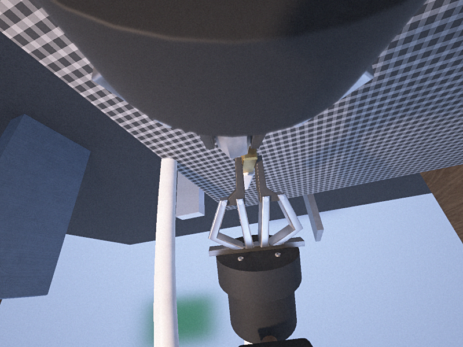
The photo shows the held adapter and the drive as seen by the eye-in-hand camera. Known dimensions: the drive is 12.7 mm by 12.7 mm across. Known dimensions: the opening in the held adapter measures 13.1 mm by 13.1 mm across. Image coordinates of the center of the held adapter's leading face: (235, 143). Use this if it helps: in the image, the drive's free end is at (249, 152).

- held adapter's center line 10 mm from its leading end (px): (234, 137)
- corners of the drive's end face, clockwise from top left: (243, 147), (255, 146), (256, 157), (244, 158)
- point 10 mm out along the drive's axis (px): (250, 148)
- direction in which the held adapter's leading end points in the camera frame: [0.09, 0.24, 0.97]
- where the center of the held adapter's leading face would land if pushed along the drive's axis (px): (234, 151)
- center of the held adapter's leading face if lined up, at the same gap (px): (251, 144)
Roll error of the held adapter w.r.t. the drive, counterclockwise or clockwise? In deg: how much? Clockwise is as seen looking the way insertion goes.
counterclockwise, 9°
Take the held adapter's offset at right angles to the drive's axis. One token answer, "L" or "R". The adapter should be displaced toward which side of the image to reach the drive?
R
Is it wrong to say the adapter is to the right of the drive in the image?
Yes
